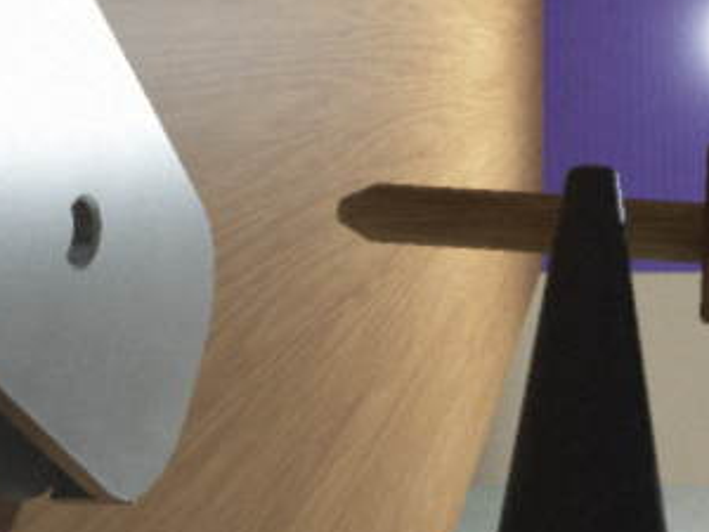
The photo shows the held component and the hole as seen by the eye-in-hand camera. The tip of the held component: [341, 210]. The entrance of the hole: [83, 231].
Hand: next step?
Tilt the held component's back end 3.5° up in the image and 4.4° farther from the camera, pivoting on its tip. Move the held component 2.8 mm down in the image and 2.1 mm closer to the camera. Then guide it straight in.

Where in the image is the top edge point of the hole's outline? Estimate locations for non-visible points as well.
[86, 199]

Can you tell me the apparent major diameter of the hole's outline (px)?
66 px

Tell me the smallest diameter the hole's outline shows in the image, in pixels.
31 px

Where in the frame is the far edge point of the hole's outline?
[98, 231]

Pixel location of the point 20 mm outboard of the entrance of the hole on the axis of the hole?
[238, 231]

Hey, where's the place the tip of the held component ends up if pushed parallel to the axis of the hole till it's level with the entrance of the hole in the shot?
[93, 210]

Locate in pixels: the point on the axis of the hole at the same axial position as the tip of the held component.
[335, 231]

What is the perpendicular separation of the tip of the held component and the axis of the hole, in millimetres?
3.5 mm
